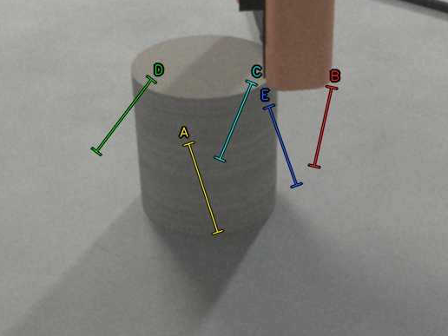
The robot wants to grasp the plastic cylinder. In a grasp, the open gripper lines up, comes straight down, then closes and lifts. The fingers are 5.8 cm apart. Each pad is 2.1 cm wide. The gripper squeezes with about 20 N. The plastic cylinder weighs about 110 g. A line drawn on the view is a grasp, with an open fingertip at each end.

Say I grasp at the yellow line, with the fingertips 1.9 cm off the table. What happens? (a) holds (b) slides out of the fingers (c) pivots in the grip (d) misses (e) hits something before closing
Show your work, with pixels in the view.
Open fingertips: (188, 143) and (217, 232)
Way in: a finger hits the plastic cylinder at (211, 51).
Answer: e
